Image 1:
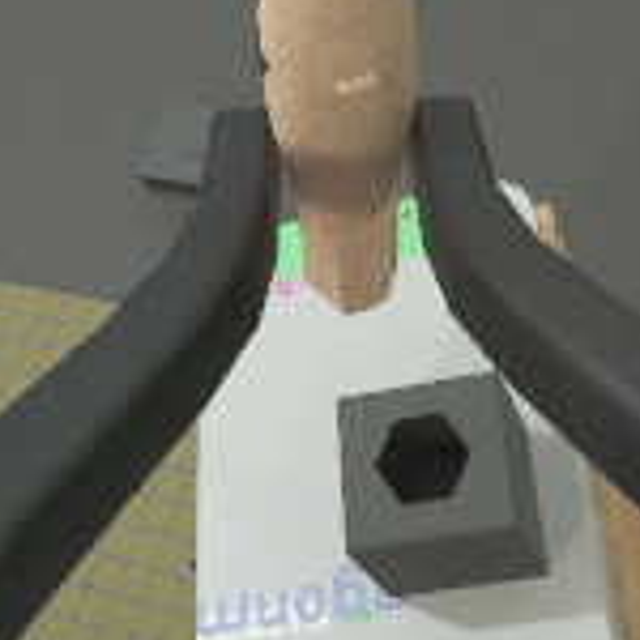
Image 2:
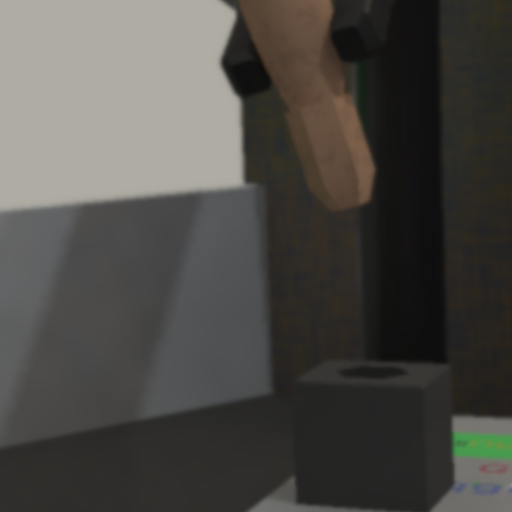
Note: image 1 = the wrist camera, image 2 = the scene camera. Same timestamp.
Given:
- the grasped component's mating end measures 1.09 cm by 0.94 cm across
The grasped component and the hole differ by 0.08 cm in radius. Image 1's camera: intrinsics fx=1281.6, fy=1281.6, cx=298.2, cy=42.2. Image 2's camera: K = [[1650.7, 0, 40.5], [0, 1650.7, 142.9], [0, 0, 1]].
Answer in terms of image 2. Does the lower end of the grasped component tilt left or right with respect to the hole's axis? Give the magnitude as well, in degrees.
right, 15°
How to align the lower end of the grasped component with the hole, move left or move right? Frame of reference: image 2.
right
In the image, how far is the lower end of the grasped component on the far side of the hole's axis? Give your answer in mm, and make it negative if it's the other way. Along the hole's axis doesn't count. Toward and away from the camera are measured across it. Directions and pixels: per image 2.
-8
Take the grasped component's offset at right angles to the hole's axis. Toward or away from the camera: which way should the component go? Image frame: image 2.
Away from the camera
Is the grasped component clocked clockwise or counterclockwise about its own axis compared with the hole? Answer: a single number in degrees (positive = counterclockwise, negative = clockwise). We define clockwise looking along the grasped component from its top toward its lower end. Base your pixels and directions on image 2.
15
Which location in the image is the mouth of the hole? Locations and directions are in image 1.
(422, 458)
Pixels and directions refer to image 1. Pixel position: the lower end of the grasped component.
(353, 292)
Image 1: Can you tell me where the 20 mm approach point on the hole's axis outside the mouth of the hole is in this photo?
(378, 395)
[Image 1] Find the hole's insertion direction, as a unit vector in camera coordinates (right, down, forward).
[0.32, 0.59, 0.74]
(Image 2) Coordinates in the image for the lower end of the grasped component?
(350, 206)
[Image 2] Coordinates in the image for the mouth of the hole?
(372, 372)
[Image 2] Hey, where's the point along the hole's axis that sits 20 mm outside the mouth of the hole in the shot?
(368, 252)
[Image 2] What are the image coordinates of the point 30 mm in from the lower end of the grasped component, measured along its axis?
(293, 29)
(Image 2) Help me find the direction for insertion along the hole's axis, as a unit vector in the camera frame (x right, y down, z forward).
[0.04, 1.00, 0.04]
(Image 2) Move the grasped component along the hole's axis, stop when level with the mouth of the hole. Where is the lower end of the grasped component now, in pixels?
(356, 381)
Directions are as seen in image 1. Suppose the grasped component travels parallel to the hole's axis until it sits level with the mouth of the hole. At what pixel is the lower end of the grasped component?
(417, 391)
